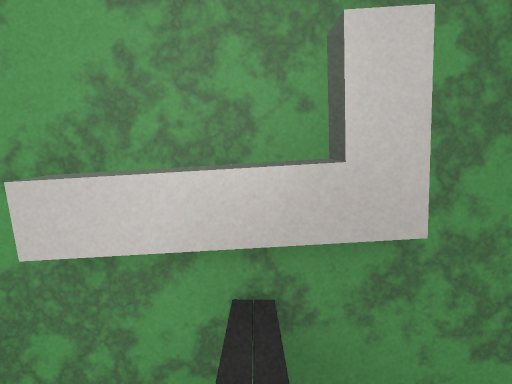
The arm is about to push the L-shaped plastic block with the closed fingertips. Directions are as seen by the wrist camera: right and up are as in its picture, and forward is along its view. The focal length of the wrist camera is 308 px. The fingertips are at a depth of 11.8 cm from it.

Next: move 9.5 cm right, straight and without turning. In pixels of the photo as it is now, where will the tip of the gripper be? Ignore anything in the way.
(501, 313)

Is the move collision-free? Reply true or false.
true
